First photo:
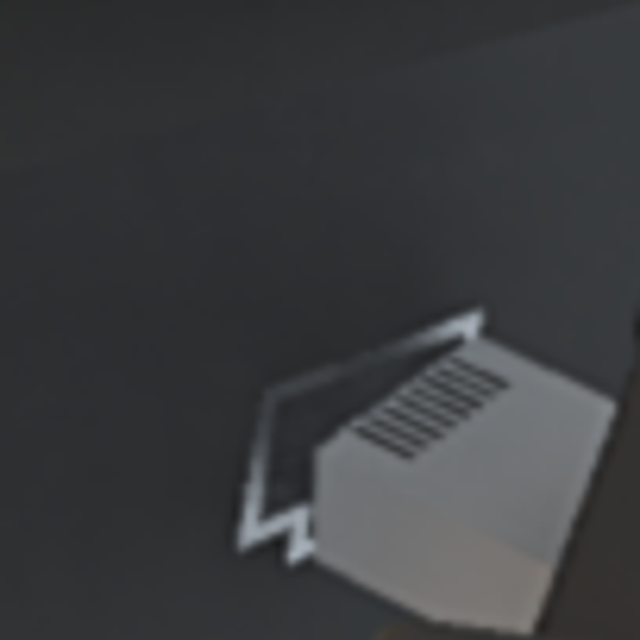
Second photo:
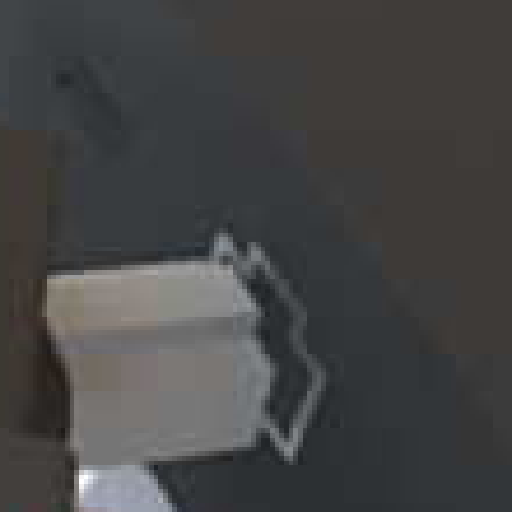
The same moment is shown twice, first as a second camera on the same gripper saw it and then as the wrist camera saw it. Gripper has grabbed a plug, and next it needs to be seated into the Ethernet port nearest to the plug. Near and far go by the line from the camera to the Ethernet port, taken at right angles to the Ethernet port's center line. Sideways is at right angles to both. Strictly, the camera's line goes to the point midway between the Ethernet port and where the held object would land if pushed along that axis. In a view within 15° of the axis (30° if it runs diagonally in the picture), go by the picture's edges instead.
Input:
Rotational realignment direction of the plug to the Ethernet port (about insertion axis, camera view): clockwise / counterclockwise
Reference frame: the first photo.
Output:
clockwise
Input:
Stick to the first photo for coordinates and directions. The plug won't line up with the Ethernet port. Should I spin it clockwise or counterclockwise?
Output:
Spin it 8.4° clockwise.
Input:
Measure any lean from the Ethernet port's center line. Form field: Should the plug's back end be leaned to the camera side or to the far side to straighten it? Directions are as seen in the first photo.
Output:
The back end should be leaned 6.8° to the camera side.
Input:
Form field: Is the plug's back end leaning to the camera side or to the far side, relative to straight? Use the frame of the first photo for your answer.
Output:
The back end leans 6.8° to the far side.
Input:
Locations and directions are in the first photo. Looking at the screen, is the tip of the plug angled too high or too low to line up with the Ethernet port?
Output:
Too low
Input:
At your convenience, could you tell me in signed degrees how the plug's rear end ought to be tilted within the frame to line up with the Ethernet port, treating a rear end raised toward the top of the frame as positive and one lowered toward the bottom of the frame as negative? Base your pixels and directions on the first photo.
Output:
-5.7°
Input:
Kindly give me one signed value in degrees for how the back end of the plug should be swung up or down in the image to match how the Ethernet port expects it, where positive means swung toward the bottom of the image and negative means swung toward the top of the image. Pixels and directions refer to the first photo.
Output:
+5.7°
